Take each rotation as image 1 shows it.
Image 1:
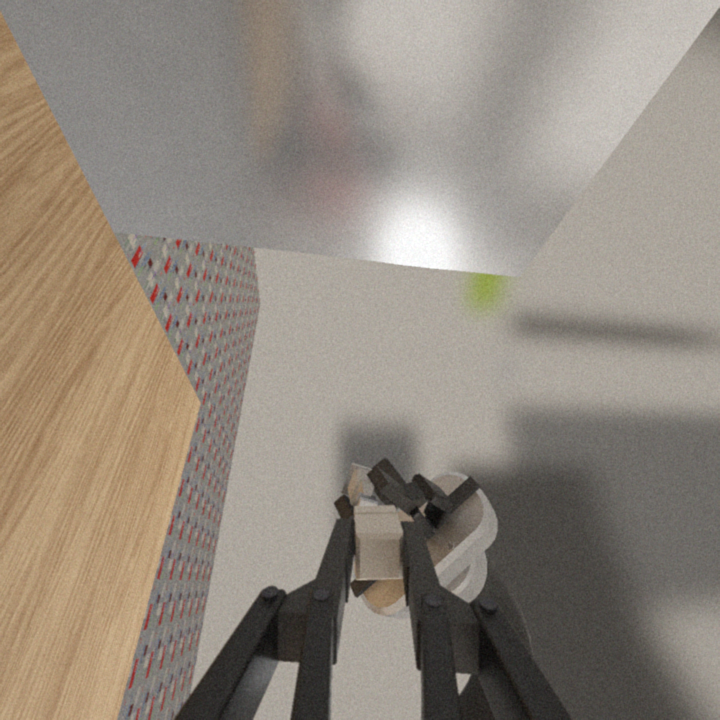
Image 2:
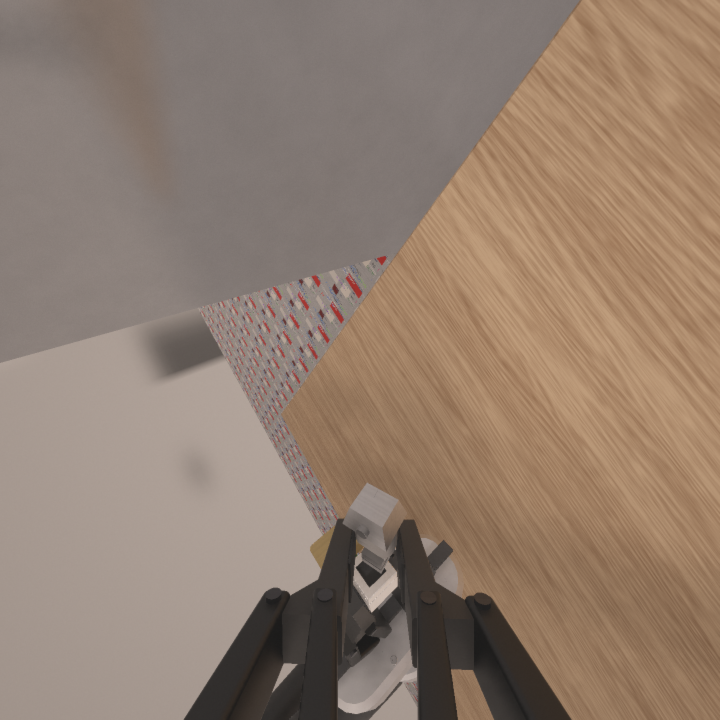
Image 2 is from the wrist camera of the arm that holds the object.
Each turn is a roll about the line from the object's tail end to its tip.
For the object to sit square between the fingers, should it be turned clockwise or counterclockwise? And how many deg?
32° clockwise
